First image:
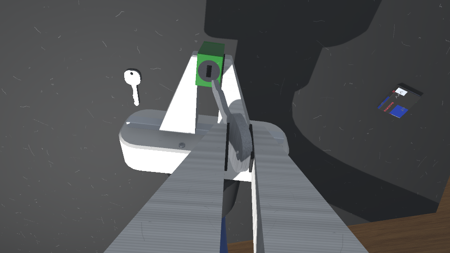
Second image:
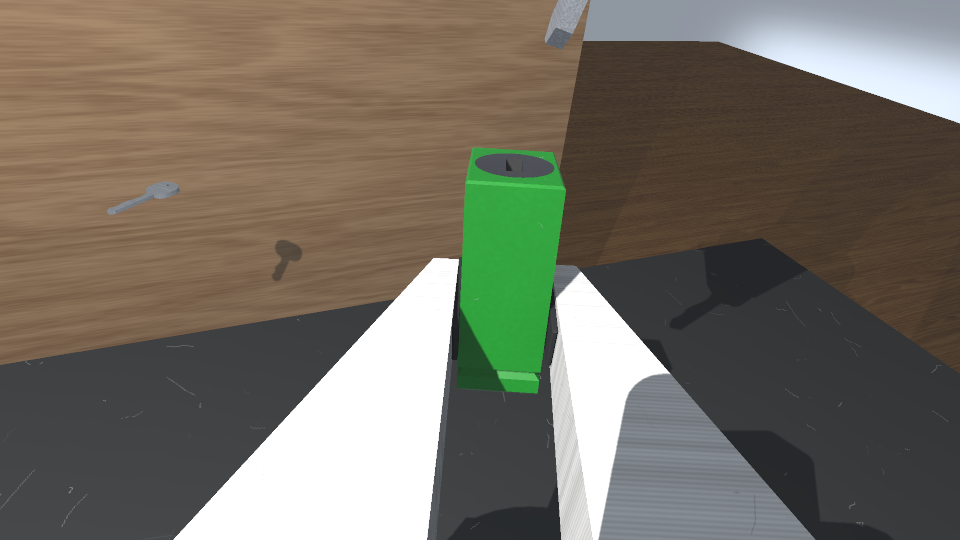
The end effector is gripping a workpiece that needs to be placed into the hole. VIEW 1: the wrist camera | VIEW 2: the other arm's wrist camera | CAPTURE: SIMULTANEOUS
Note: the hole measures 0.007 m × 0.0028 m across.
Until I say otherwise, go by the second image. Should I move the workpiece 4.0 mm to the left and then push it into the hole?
No. Tilt the workpiece's rear end 17.6 degrees to the left and 11.3 degrees away from the viewer, pivoting on its tip. Roll it 3.1 degrees clockwise, as seen from its rear end. Then make that move, and guide it straight in.
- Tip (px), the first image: (214, 82)
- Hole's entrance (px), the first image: (208, 71)
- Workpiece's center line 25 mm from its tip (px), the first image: (226, 112)
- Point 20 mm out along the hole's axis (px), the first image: (205, 82)
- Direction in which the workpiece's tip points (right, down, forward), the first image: [-0.24, -0.67, 0.71]
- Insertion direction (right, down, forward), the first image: [0.02, -0.48, 0.88]
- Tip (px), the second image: (553, 44)
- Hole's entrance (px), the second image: (514, 164)
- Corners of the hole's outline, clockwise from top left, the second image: (505, 158), (522, 159), (523, 172), (506, 171)
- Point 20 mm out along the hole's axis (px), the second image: (526, 26)
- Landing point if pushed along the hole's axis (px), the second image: (539, 166)
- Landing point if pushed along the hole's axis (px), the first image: (215, 72)
